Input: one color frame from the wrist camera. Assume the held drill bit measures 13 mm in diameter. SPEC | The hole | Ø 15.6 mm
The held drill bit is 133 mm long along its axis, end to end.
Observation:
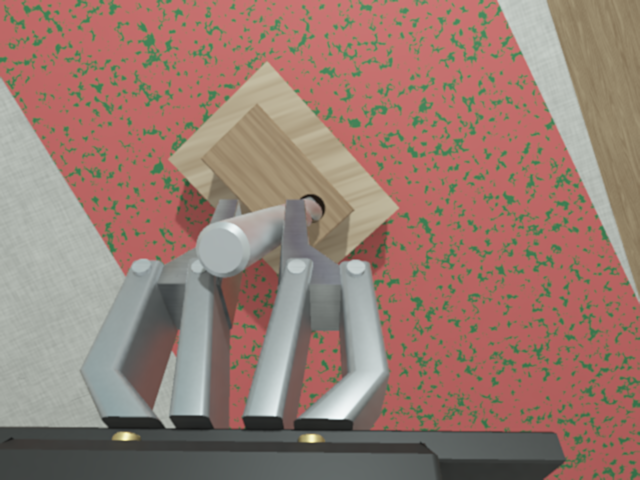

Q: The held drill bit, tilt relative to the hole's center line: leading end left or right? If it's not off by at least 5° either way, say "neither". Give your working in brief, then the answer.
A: Leading end at (312, 208)
50 mm back along its center line: (293, 217)
If it were straight, that would be at (309, 217)
The difference has a component of 15.2 px left
At about 2.41 px/mm, that's 15.2 / 2.41 = 6.3 mm
Its rear end leans asin(6.3 / 50) = 7° that way, so its leading end points right
Final answer: Right
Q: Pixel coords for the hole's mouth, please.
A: (310, 208)
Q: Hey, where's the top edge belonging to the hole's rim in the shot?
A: (310, 193)
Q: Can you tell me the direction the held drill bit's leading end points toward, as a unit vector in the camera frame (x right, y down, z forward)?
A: [0.14, -0.14, 0.98]
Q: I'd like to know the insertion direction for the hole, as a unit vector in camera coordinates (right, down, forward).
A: [0.01, -0.14, 0.99]
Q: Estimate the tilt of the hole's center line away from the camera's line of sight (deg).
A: 4°
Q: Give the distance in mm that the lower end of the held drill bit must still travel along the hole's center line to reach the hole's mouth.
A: Unclear when looking along the axis: about 0 to 9 mm. A side view would help.
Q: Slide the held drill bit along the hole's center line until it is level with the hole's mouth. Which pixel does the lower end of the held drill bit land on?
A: (312, 208)
